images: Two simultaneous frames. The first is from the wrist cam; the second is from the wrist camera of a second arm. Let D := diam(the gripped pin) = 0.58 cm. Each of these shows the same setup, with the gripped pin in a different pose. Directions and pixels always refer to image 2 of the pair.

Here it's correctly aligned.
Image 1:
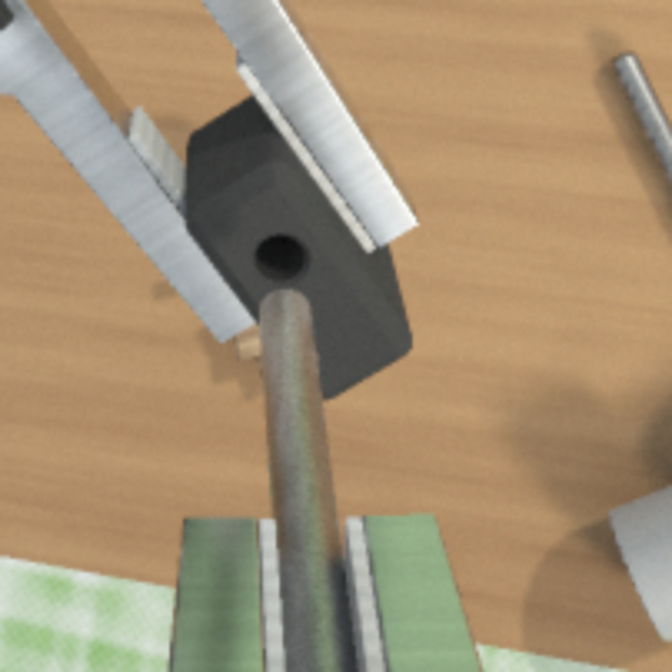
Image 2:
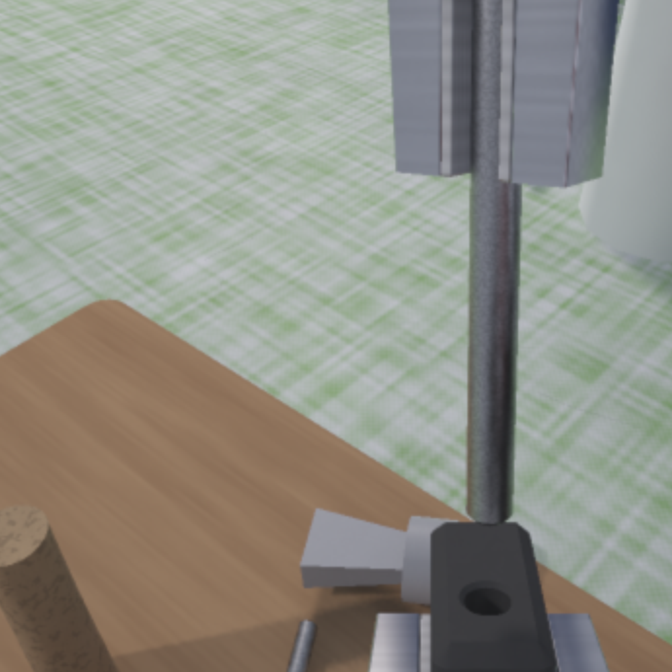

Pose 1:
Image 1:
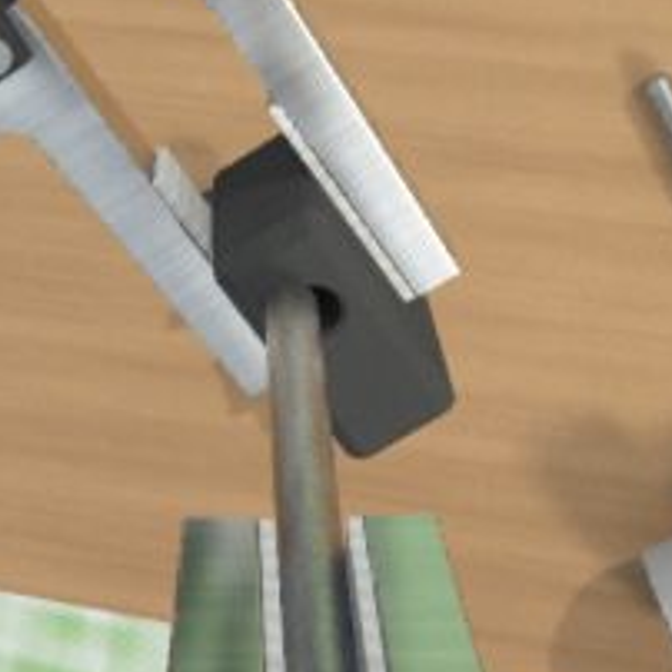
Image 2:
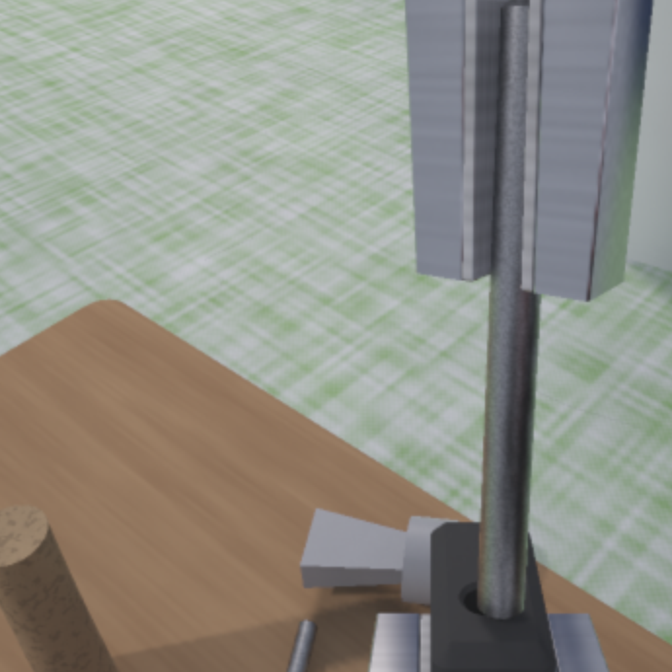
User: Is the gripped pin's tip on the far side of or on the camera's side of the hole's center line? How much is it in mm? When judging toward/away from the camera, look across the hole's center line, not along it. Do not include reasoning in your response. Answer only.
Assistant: 2.8 mm to the camera's side
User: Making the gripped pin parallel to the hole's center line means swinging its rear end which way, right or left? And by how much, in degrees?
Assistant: 1° left
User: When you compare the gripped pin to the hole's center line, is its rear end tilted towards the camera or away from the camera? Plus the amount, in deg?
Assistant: 1° away
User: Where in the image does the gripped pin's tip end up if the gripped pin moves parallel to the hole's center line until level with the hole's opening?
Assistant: [500, 612]

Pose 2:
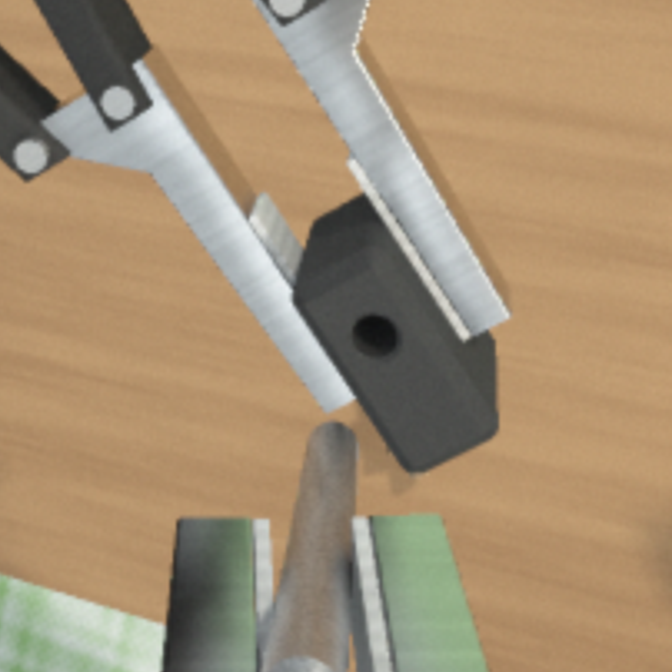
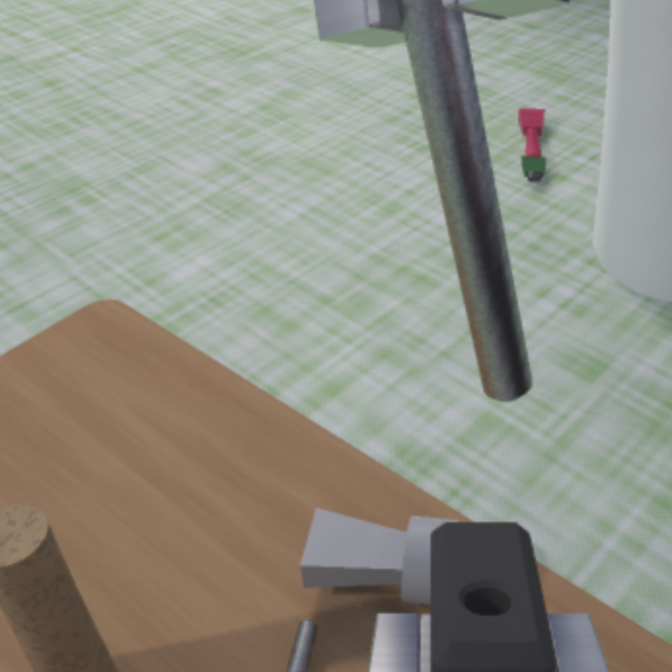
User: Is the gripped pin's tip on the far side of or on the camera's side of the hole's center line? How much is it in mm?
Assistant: 2.0 mm to the camera's side
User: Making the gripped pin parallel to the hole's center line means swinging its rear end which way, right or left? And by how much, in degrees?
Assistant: 11° right
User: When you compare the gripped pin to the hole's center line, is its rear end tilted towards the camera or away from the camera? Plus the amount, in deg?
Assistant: 14° towards
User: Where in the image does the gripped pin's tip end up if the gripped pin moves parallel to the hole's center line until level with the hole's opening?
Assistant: [503, 608]
